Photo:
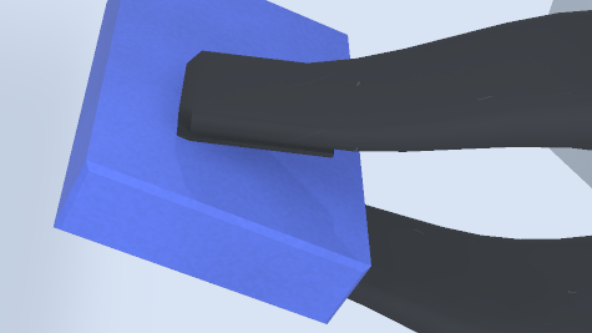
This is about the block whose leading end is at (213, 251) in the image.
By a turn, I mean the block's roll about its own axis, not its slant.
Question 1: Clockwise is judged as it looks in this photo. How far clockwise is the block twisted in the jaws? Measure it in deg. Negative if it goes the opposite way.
+19
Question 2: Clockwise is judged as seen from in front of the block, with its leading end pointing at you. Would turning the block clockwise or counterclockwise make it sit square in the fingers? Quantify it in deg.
19° counterclockwise
